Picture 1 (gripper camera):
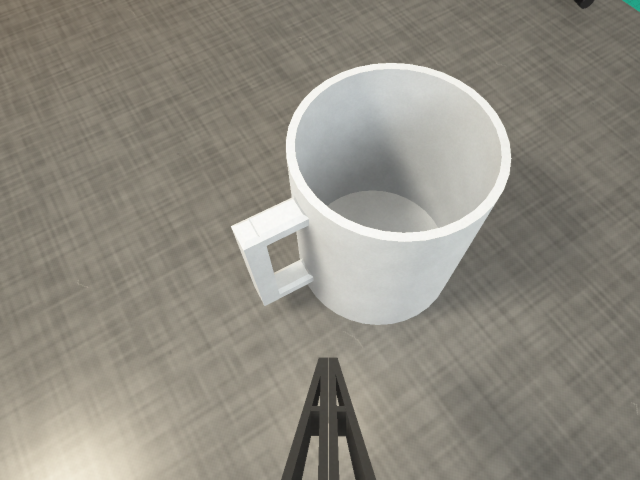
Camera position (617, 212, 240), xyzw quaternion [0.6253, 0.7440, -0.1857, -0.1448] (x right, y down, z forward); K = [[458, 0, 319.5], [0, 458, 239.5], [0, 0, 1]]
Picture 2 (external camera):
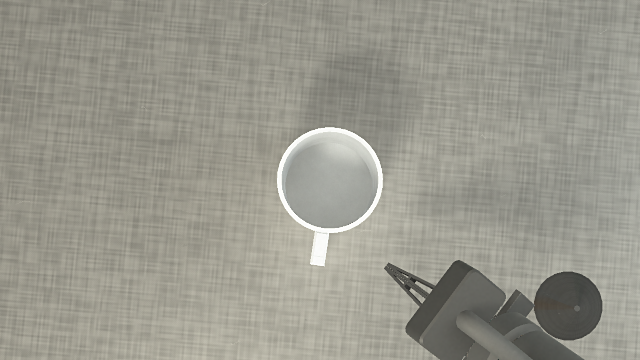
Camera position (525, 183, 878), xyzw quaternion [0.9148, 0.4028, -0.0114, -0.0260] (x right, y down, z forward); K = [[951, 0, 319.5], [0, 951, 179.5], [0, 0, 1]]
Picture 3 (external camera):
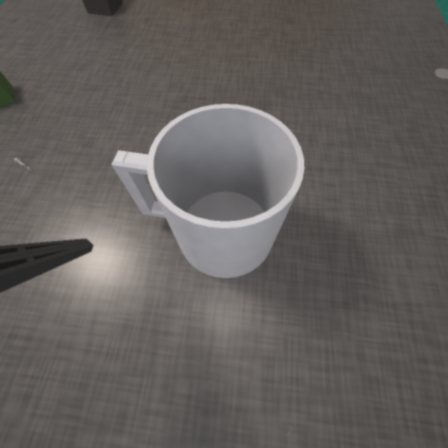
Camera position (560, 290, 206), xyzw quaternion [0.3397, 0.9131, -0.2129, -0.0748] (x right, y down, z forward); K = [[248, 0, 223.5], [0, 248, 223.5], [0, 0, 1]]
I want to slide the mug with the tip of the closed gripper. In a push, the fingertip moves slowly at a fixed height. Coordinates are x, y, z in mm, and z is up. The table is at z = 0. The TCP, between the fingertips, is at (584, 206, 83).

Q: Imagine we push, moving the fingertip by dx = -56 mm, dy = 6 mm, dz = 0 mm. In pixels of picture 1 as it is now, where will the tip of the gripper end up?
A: (368, 222)

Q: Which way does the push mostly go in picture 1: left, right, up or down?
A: up

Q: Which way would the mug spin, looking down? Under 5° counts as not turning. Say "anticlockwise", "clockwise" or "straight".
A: straight
